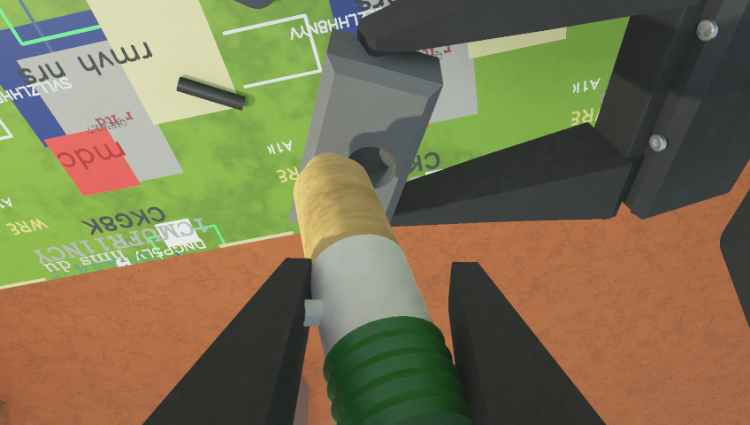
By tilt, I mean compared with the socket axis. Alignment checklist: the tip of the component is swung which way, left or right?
left

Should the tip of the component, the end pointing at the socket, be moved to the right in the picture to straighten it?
Yes

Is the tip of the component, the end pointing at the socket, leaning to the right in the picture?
No

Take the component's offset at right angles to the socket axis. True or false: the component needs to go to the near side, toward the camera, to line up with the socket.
False

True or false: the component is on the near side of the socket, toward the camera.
True

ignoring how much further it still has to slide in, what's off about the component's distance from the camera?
it's too close

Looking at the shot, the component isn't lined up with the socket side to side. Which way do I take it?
Right

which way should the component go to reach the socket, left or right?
right

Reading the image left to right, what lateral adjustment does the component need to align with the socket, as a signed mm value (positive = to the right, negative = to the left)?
+9.5 mm

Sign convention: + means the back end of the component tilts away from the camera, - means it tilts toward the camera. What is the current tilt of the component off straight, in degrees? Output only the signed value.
-3
